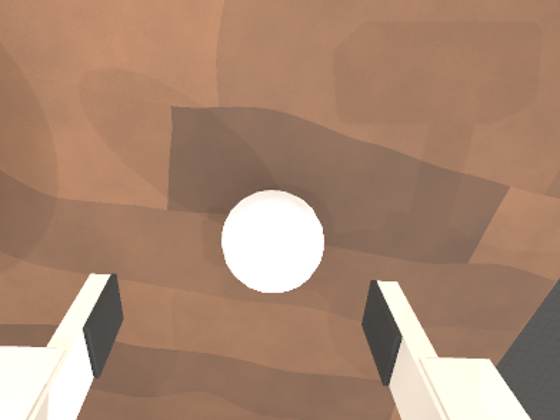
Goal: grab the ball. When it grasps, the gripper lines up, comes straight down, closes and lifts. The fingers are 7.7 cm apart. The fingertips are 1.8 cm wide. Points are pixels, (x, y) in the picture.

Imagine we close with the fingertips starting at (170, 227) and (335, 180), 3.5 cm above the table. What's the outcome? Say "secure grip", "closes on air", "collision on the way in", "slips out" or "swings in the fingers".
slips out
